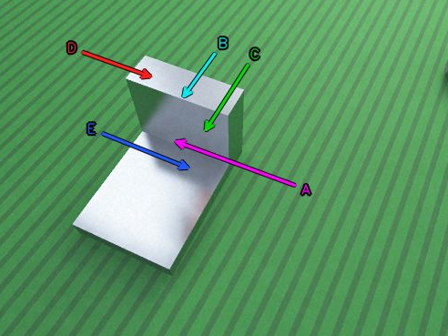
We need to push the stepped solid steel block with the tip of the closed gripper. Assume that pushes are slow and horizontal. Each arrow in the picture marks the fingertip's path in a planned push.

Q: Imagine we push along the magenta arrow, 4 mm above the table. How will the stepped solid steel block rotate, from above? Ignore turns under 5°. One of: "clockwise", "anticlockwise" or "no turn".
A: anticlockwise
